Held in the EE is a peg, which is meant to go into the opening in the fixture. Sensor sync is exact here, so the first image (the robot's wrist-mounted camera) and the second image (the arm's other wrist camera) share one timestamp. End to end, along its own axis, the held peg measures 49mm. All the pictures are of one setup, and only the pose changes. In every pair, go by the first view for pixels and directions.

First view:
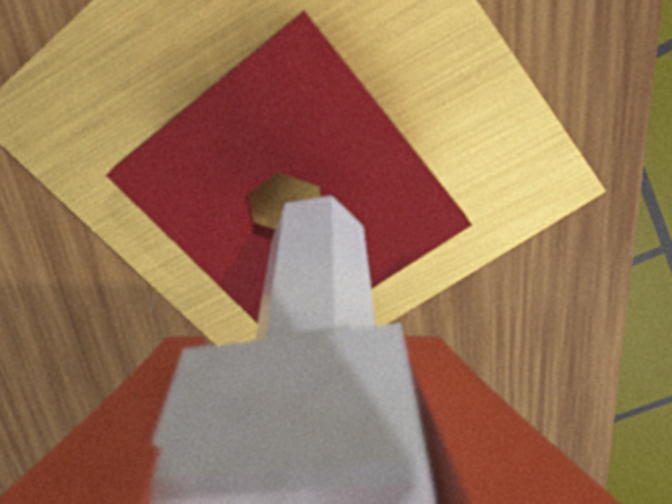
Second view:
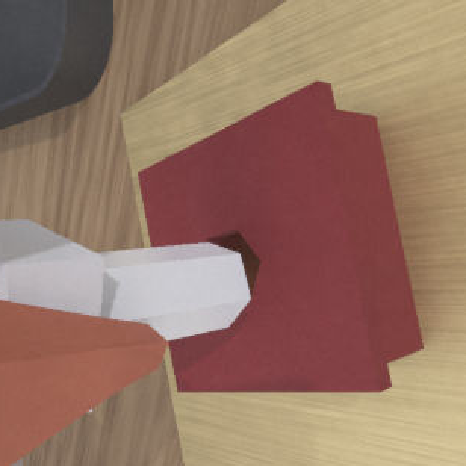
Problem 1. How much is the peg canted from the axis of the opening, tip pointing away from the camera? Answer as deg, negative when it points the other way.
-2.4
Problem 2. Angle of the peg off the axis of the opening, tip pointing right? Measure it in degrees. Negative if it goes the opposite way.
3.2

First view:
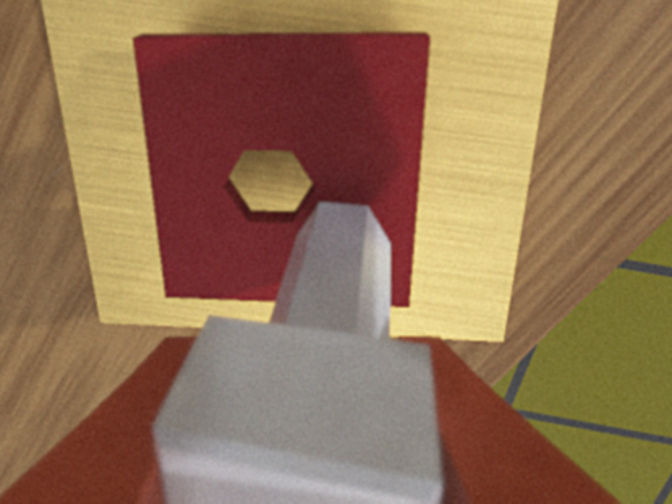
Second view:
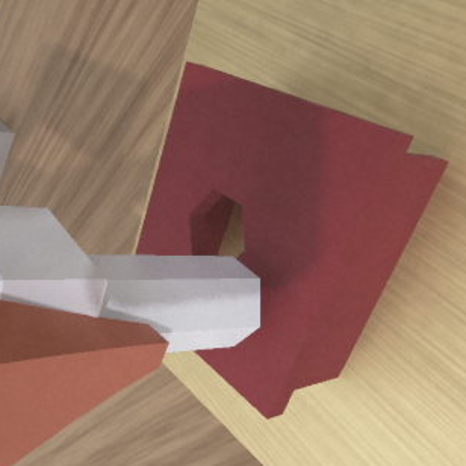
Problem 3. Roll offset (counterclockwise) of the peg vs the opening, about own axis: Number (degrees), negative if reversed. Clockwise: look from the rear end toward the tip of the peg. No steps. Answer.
0.0
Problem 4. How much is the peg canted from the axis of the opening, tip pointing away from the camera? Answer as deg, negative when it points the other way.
-0.7
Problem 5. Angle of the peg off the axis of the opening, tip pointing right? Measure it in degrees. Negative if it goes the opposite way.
7.0

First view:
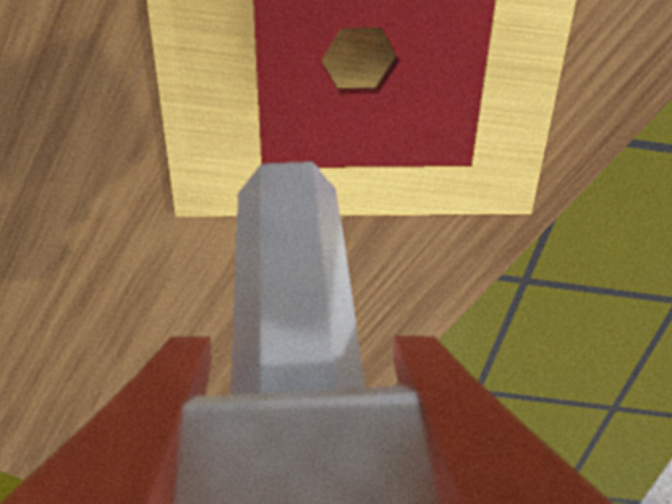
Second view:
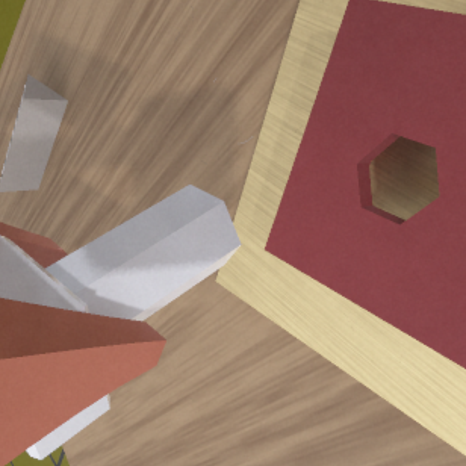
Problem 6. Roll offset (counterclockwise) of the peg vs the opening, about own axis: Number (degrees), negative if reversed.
0.0
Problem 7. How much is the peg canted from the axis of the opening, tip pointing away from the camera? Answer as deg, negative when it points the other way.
-22.1

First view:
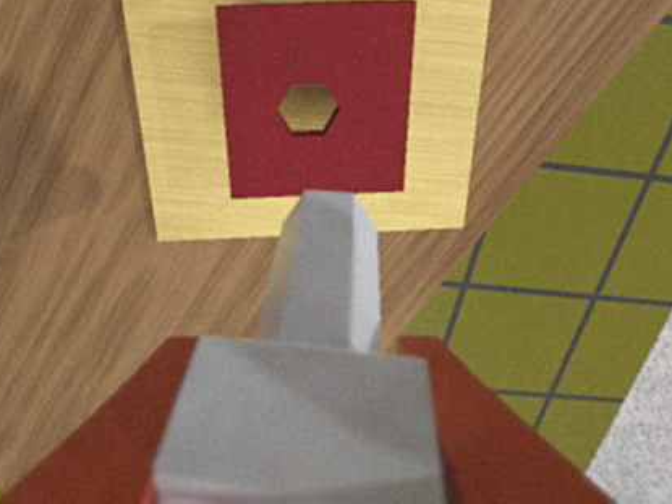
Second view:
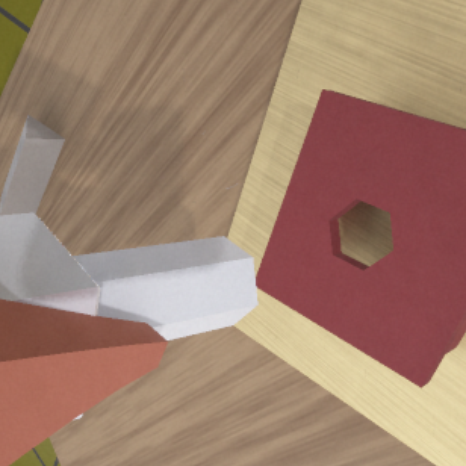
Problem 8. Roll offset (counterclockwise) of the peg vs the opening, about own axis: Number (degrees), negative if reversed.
-0.5
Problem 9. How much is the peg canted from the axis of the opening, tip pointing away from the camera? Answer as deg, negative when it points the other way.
-2.8
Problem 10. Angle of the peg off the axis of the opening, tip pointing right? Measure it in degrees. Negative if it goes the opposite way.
11.1
